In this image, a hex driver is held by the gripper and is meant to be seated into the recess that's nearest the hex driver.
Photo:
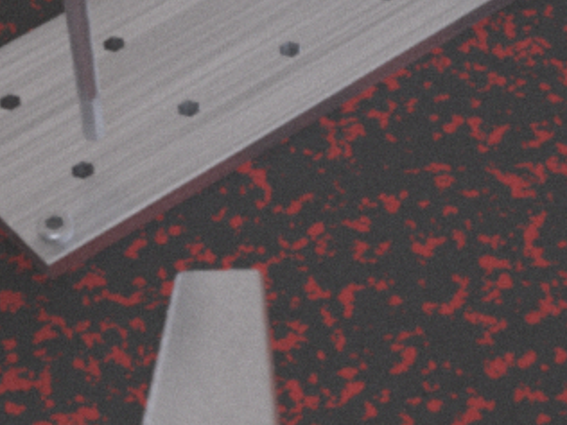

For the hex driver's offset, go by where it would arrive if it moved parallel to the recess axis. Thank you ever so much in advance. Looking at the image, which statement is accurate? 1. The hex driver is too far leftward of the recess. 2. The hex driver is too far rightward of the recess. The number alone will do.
2

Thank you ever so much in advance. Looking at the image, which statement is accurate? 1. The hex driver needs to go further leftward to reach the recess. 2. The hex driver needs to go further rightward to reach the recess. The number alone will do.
1

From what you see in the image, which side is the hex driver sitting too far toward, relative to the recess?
The right

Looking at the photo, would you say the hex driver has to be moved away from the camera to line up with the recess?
No

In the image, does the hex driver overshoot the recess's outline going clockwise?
No.

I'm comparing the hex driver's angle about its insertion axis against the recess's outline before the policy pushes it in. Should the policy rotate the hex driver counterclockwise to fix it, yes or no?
No.

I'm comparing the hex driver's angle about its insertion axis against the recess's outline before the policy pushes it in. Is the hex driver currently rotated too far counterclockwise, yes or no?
Yes.
